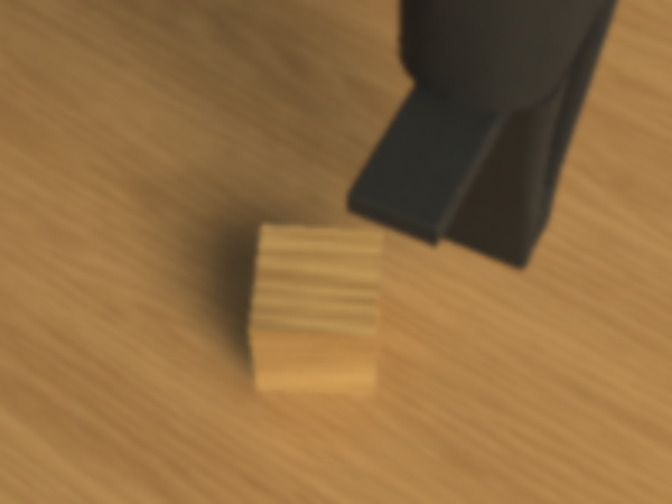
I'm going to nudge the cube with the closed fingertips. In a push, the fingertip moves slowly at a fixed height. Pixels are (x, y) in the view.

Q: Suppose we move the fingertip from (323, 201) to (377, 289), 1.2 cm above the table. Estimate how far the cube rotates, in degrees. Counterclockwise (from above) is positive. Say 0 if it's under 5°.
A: -25
